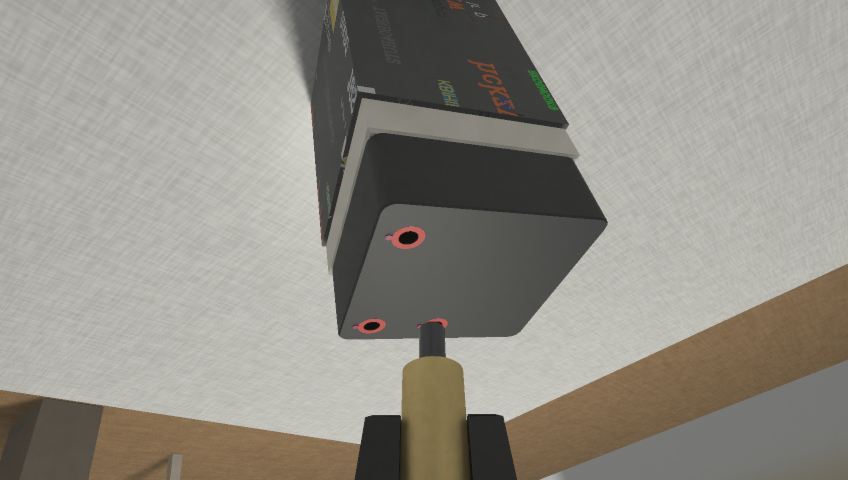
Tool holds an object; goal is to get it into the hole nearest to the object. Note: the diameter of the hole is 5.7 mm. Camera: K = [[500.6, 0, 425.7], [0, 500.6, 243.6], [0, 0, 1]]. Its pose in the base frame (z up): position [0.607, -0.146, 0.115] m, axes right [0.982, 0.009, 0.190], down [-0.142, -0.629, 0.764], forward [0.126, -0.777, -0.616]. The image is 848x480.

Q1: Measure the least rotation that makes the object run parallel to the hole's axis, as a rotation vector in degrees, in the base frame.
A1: [5, 10, 0]
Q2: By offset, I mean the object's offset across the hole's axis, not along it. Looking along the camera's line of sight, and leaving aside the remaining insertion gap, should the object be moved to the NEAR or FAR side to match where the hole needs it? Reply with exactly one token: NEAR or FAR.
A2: FAR
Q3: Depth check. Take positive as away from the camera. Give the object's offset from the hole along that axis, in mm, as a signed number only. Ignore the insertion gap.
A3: -11.2
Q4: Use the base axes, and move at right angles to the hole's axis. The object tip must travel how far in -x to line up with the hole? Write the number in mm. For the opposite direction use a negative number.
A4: -0.6
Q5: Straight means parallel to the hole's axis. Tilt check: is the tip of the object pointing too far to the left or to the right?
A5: right
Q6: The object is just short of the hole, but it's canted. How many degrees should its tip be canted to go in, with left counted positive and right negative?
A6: +10°
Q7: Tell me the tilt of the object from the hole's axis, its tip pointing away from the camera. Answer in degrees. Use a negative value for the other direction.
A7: 6
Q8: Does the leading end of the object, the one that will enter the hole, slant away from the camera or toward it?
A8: away
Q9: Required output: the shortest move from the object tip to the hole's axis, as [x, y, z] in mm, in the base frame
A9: [0.6, -11.2, 0.0]
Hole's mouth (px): (408, 237)
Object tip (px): (431, 326)
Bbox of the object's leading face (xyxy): [422, 321, 440, 331]
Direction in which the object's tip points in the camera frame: [-0.01, -0.72, 0.69]
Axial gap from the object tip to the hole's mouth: 34.6 mm
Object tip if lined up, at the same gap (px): (433, 350)
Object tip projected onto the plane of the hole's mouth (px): (405, 210)
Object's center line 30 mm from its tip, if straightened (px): (464, 471)
